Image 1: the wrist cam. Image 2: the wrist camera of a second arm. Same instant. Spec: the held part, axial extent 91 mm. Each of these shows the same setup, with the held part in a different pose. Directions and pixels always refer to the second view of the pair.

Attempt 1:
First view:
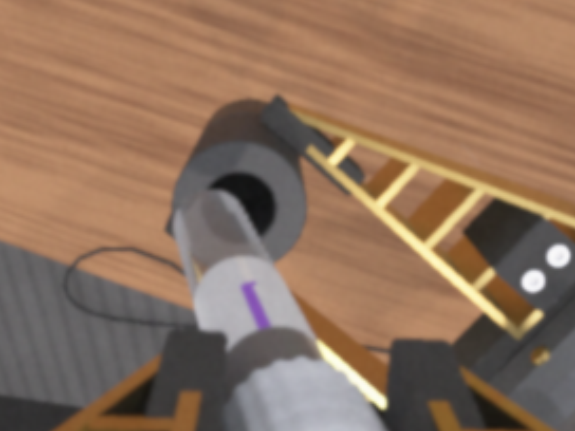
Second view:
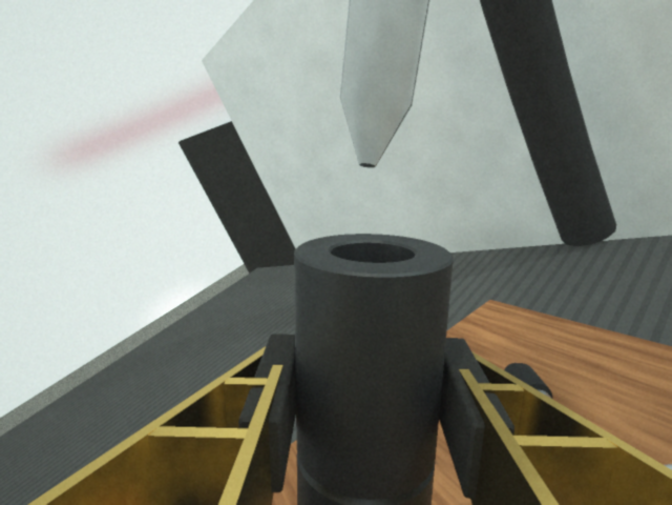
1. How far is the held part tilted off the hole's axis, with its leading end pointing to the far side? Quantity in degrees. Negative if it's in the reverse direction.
11
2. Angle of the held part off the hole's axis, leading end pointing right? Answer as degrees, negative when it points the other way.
-6
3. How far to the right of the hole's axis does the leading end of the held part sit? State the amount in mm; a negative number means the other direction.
-1.5
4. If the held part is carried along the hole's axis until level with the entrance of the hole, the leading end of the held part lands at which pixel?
[364, 240]
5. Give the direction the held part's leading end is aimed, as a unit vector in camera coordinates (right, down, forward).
[-0.10, 0.89, 0.44]

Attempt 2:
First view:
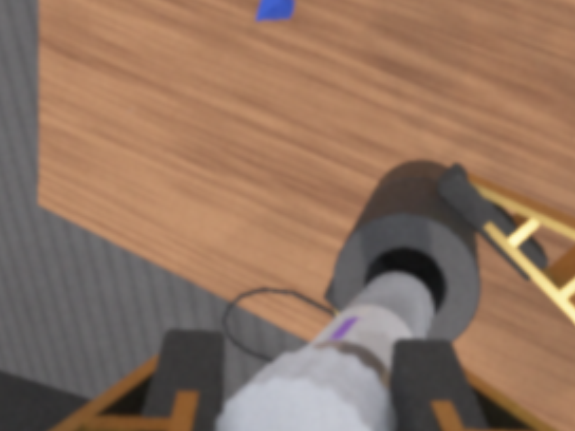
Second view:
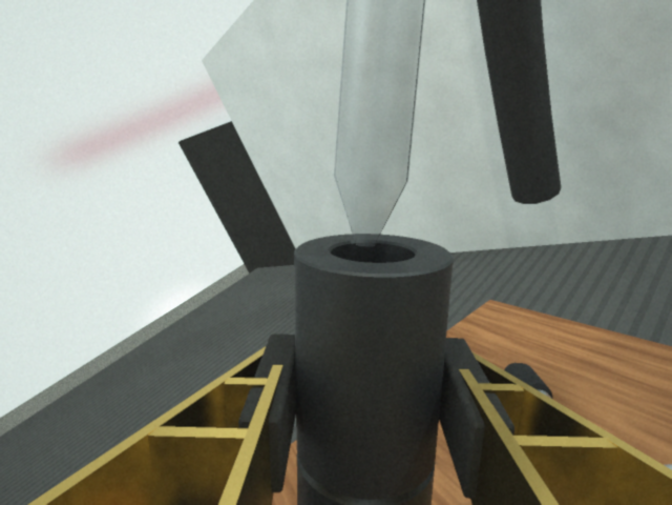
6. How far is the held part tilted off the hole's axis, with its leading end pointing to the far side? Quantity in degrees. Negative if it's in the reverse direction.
-8
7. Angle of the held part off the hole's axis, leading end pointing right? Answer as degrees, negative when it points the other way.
-3
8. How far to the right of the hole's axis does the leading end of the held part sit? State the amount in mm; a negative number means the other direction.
-1.4
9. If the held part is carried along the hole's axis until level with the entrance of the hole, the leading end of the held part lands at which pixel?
[364, 251]
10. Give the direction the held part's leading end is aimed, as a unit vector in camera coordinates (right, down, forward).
[-0.07, 0.99, 0.14]

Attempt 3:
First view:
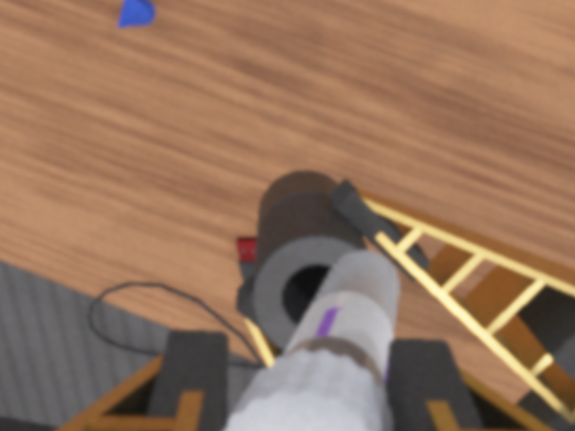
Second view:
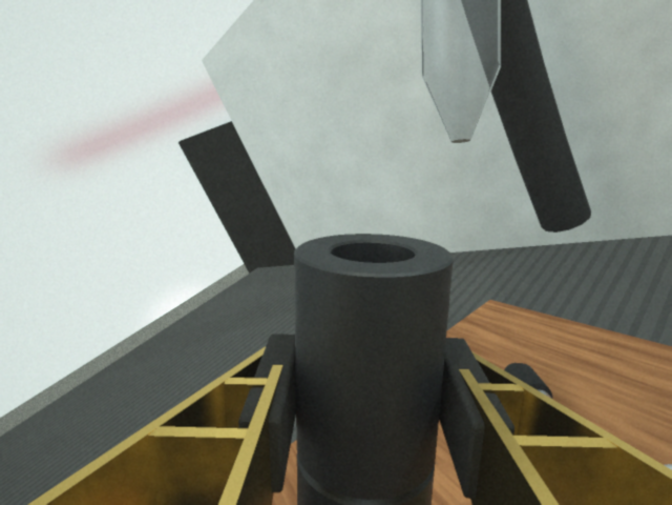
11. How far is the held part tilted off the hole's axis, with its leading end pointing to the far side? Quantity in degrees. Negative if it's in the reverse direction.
-11
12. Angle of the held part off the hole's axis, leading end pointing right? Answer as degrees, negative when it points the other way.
4
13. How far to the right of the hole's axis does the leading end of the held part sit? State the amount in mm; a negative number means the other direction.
14.3
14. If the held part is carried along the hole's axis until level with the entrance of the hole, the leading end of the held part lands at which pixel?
[451, 248]
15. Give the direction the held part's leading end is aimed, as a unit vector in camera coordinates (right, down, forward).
[0.03, 1.00, 0.06]

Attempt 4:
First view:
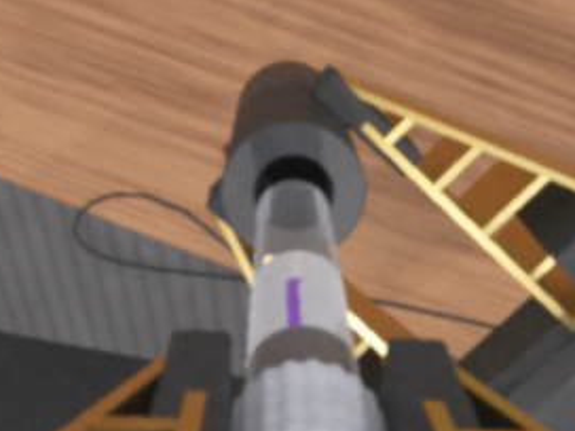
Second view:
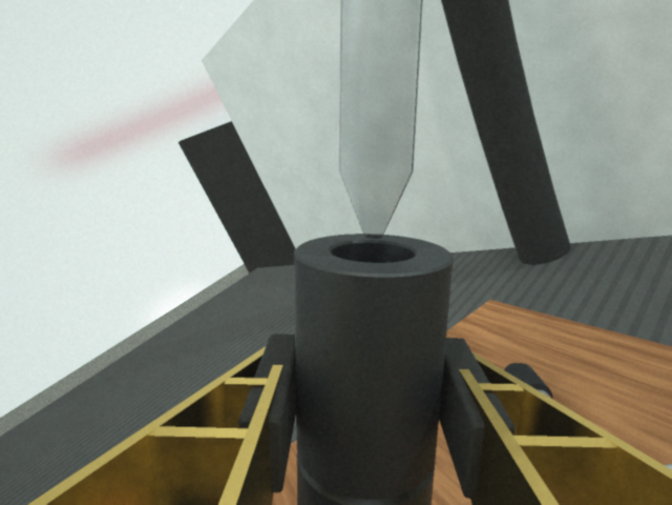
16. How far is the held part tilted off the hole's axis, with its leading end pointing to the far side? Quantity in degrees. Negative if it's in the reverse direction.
0
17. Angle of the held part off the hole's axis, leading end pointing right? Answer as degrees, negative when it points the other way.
0
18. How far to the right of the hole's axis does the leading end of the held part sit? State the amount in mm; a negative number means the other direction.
0.0
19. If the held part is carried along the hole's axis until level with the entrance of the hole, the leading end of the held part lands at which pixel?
[372, 249]
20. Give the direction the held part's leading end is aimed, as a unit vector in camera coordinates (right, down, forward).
[-0.01, 0.97, 0.26]
